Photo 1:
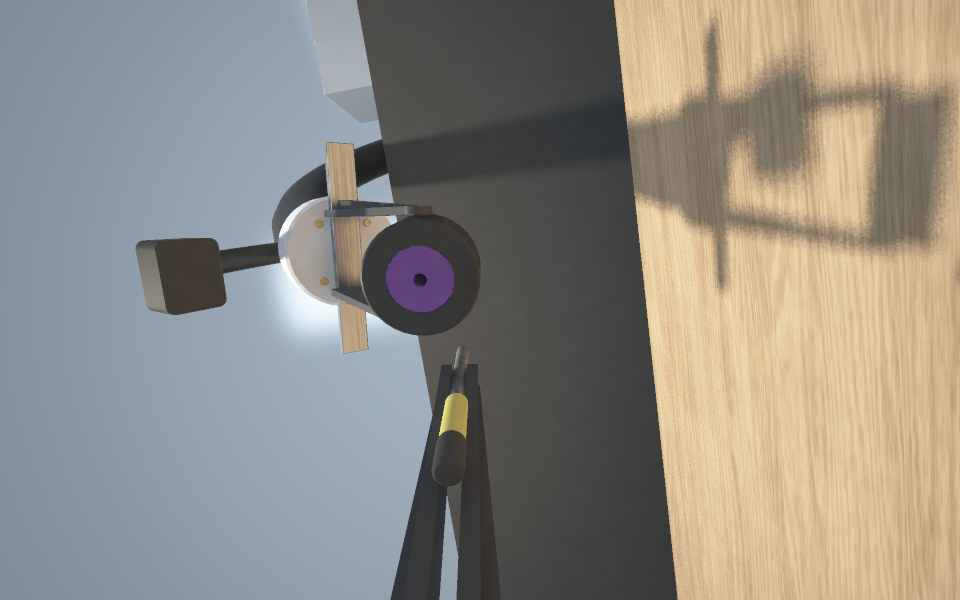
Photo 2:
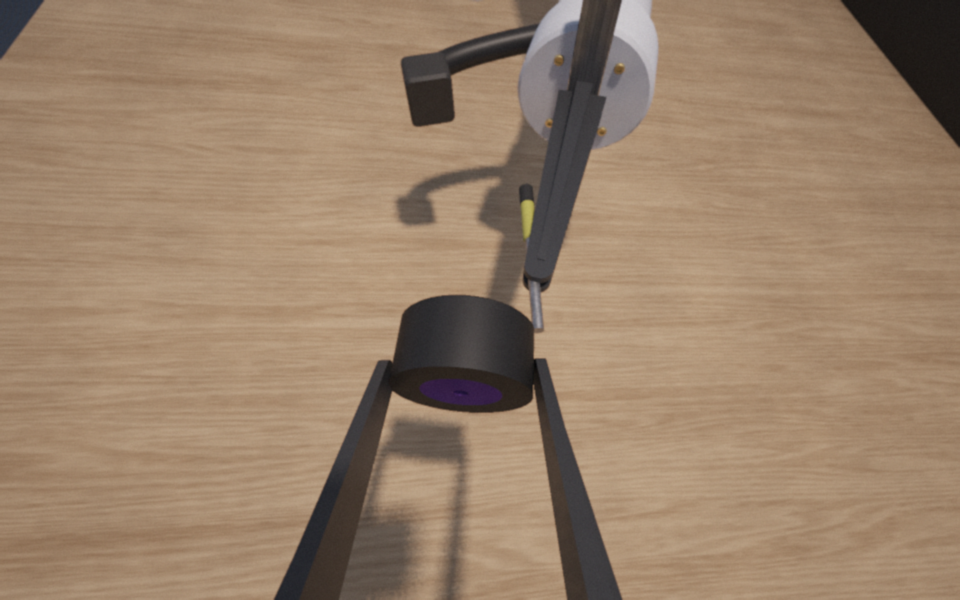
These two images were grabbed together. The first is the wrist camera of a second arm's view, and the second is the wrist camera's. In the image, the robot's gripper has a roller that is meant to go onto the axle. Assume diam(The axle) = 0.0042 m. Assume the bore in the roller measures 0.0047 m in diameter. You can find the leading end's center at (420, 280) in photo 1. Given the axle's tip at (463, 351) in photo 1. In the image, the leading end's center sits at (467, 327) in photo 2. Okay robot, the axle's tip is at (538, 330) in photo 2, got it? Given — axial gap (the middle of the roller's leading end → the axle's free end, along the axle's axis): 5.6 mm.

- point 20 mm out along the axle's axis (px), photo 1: (465, 335)
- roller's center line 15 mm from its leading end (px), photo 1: (425, 270)
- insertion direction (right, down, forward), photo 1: [0.00, 0.19, -0.98]
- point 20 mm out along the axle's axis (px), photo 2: (543, 386)
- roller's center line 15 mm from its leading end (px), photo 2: (462, 373)
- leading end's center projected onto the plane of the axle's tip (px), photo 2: (467, 311)
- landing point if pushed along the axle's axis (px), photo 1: (417, 282)
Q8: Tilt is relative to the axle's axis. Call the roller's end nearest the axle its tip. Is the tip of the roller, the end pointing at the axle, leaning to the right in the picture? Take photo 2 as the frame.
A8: Yes
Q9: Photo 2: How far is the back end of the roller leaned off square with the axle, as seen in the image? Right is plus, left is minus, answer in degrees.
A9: -5.1°
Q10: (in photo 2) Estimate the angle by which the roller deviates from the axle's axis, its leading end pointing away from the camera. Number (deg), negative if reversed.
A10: -0.1
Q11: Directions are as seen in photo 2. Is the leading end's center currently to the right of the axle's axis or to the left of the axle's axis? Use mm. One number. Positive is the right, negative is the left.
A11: -23.0
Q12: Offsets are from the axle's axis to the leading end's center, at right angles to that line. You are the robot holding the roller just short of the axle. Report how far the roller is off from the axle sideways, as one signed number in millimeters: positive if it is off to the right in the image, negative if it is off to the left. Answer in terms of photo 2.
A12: -23.0 mm
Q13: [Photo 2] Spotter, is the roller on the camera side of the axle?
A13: Yes
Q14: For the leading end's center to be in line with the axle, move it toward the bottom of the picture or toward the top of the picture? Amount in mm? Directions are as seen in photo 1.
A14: down, 23.6 mm
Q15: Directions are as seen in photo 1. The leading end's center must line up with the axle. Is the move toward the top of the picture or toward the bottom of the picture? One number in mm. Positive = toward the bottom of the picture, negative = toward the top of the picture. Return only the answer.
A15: 23.6
